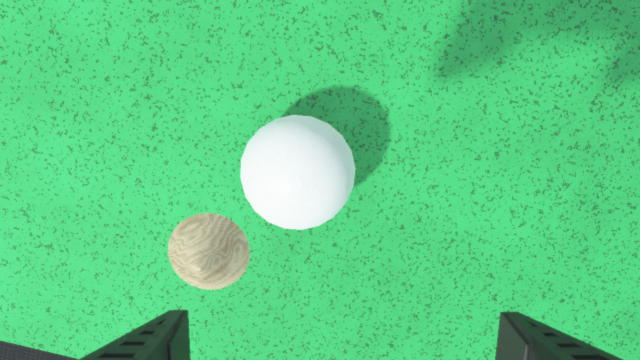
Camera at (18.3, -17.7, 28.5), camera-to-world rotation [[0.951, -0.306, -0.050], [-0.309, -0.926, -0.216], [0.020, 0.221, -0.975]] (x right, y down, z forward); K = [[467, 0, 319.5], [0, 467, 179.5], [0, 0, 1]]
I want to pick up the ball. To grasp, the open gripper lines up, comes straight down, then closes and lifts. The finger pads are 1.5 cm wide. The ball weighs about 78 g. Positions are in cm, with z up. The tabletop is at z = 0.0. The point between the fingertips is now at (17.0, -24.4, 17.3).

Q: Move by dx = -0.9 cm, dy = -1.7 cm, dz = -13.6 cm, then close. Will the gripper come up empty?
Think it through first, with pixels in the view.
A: Open fingertips: (247, 233) and (393, 235)
Their height above the table: 3.7 cm
Way in: clear.
The fingers overlap it by 1.0 cm from their tips.
They only catch its edge, so the first finger pushes it aside.
Answer: Yes

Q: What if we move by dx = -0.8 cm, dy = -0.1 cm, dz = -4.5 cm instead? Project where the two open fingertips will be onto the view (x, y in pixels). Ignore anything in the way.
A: (201, 276) and (428, 277)

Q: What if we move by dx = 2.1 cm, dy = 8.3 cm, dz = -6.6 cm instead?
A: (204, 23) and (429, 27)

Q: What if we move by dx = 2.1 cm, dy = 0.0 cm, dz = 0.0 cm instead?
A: (265, 312) and (573, 314)
